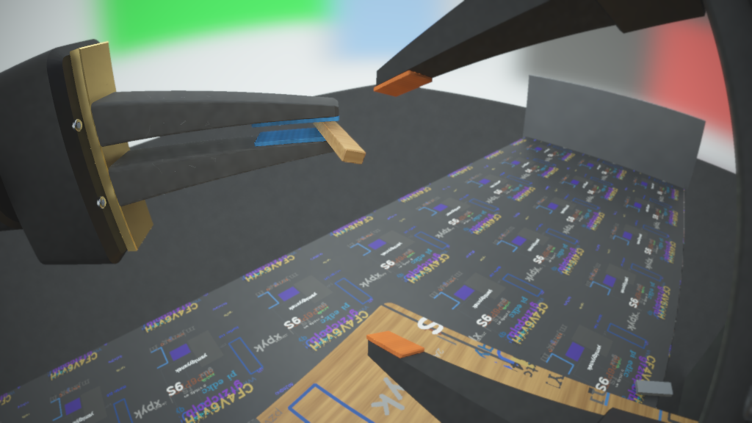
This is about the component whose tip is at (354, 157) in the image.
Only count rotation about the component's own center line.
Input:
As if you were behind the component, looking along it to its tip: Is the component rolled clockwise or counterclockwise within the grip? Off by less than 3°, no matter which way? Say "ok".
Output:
Counterclockwise

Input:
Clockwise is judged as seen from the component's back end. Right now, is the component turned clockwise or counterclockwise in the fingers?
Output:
Counterclockwise
